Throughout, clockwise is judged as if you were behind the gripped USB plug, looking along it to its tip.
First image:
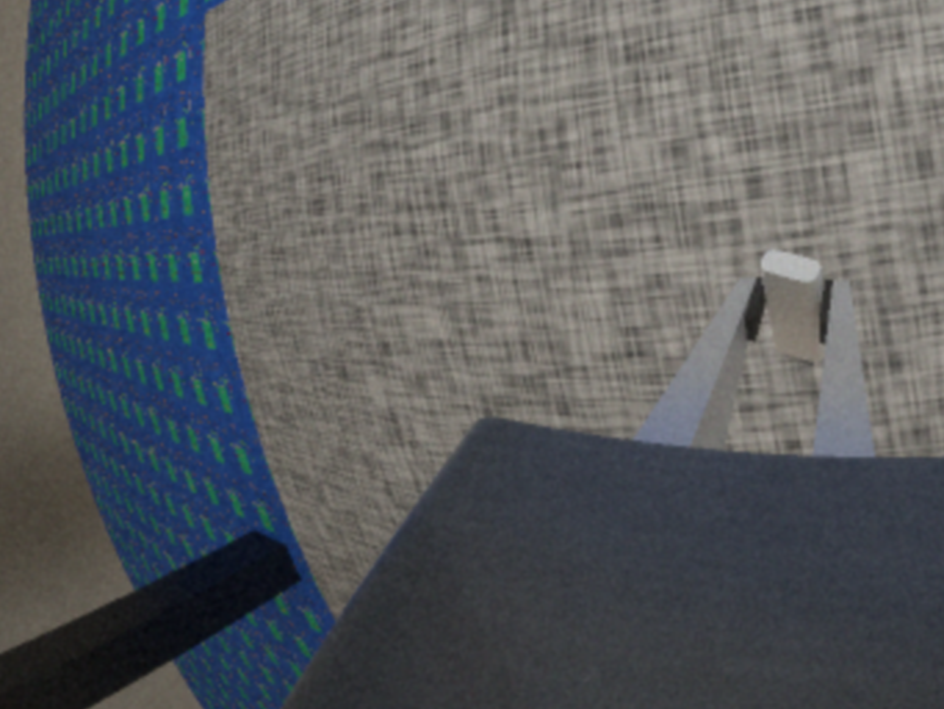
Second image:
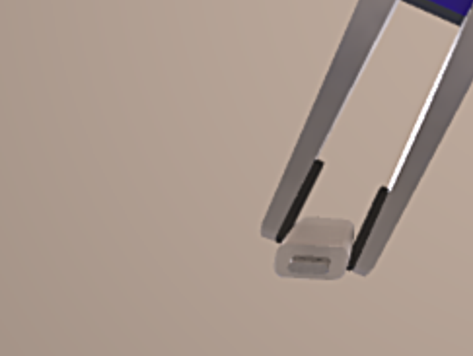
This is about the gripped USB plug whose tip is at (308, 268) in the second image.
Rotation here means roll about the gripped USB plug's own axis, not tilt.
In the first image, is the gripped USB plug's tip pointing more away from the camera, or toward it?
Away
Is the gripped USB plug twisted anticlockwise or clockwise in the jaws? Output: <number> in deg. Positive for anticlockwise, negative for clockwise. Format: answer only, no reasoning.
-17
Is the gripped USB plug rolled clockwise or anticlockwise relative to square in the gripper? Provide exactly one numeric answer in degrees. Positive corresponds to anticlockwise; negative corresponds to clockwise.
-17
